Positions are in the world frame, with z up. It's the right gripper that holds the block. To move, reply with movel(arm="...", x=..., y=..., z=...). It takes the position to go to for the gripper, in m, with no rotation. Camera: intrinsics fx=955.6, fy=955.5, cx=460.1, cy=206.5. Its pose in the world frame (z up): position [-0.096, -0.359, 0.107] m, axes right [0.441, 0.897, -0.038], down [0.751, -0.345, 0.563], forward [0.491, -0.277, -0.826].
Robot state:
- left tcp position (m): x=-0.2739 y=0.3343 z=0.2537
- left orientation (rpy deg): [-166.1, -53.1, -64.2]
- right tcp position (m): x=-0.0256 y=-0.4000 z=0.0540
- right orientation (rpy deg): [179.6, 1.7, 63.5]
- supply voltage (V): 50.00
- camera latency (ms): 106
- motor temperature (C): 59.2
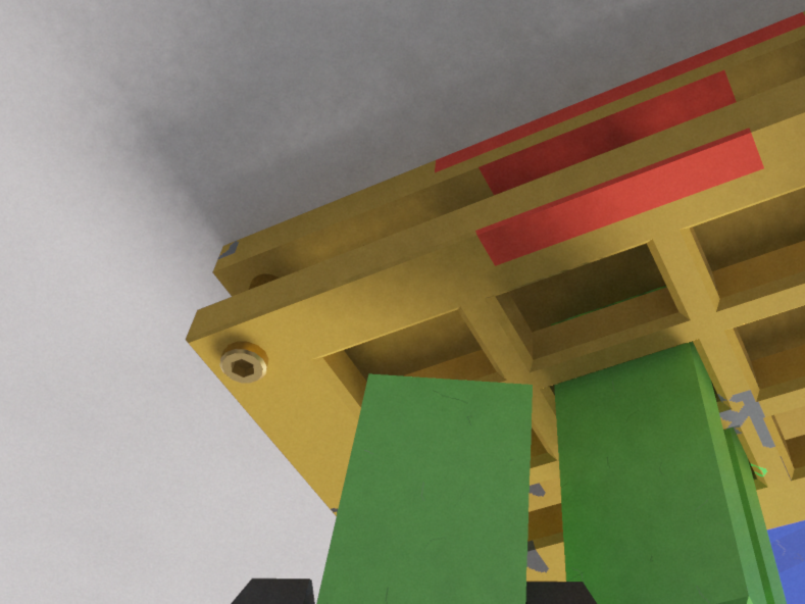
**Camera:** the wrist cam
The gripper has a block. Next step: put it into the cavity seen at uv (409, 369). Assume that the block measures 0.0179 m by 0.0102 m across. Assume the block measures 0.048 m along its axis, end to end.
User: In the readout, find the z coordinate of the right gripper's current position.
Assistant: 0.0540
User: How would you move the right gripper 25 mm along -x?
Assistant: movel(arm="right", x=-0.0506, y=-0.4000, z=0.0540)
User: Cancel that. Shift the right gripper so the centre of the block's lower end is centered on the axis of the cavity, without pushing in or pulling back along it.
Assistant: movel(arm="right", x=-0.0237, y=-0.4074, z=0.0540)
